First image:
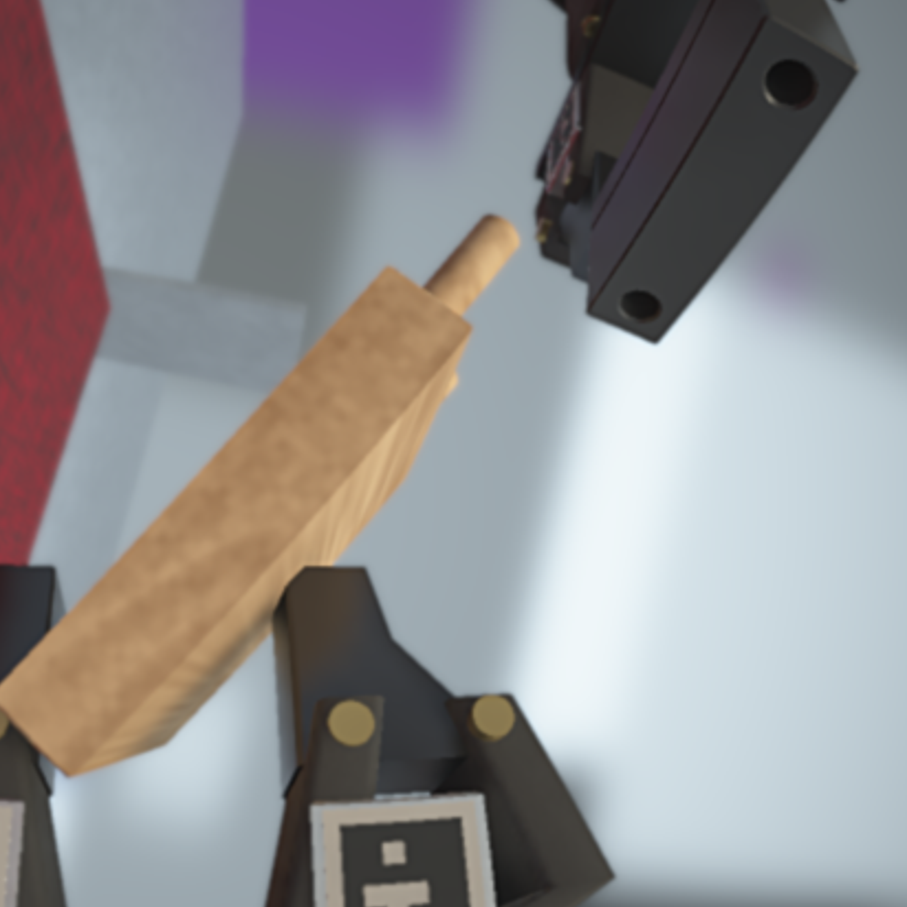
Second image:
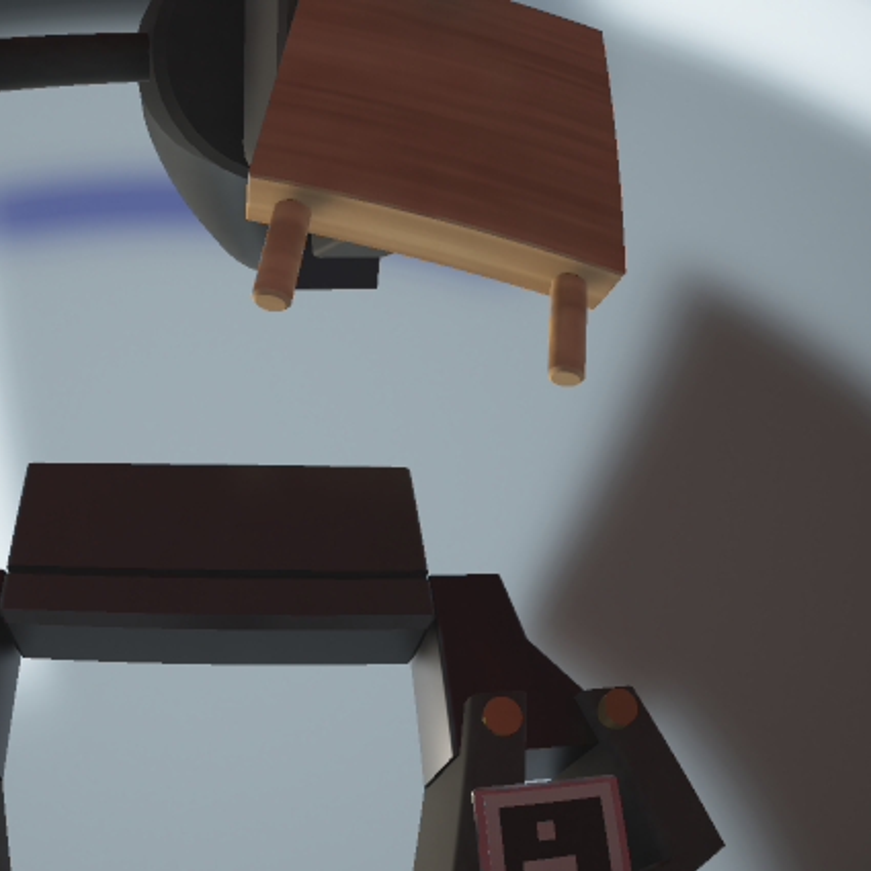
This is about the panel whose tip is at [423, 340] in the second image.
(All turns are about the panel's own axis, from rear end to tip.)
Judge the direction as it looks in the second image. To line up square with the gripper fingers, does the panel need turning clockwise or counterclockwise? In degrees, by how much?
Counterclockwise, 12°
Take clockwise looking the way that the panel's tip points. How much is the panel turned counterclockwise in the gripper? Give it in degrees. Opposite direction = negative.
+12
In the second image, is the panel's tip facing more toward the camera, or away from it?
Toward
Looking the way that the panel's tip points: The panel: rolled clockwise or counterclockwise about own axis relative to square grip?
Counterclockwise
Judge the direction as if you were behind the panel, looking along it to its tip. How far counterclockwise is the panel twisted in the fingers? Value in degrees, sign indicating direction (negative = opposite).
+12
